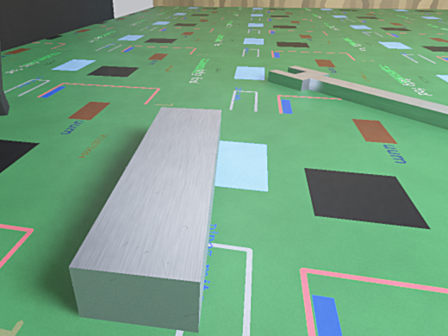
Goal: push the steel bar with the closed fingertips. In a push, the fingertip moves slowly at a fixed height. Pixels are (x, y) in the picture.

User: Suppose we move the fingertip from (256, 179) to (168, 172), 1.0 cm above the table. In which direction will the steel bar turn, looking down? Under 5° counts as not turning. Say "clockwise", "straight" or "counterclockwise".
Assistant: counterclockwise
